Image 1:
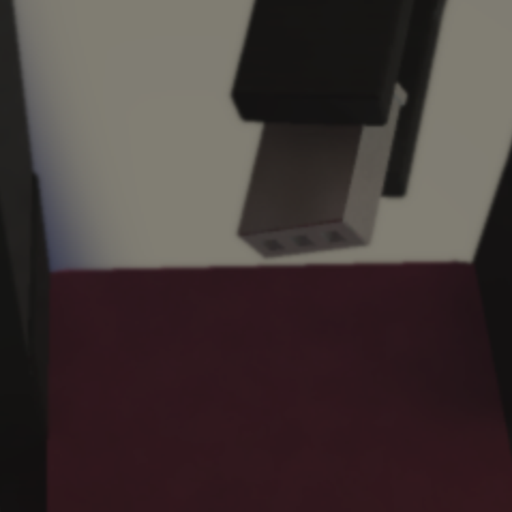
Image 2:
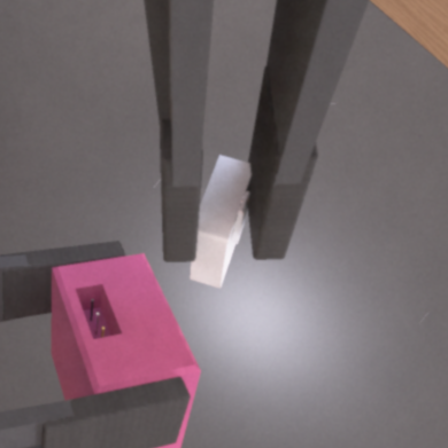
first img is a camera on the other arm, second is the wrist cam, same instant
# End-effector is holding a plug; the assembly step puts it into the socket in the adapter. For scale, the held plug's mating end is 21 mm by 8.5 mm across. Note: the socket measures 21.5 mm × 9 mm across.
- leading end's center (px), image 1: [301, 241]
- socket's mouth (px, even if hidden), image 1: [235, 301]
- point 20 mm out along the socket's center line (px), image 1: [226, 182]
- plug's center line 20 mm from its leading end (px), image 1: [326, 134]
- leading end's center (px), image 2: [216, 251]
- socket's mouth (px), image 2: [98, 310]
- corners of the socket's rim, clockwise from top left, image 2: [75, 288], [102, 283], [122, 333], [93, 339]
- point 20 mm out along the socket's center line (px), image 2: [101, 264]
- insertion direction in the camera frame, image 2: [-0.14, 0.74, 0.66]
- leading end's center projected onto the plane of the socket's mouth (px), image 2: [198, 327]
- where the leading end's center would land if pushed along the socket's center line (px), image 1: [320, 410]

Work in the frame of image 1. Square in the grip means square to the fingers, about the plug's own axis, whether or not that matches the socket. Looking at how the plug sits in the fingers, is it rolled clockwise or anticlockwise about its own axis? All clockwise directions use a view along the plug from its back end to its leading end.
clockwise

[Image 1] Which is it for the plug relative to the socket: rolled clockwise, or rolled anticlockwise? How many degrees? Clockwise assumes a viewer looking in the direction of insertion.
clockwise, 38.5°

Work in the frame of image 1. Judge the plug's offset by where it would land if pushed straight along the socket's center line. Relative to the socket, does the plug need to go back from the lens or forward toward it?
Forward toward the lens, 29.6 mm.

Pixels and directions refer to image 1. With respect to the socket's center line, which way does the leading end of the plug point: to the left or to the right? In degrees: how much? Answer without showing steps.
left, 17.0°

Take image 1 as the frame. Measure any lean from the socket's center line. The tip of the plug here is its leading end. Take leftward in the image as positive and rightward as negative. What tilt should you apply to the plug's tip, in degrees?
-17.0°

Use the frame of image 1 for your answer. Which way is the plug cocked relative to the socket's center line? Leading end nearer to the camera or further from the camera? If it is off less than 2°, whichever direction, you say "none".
further

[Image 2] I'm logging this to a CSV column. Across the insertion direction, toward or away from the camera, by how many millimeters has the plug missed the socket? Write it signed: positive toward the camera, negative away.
0.7

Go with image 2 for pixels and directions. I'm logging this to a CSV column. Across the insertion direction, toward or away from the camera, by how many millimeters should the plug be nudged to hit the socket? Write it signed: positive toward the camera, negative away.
-0.7
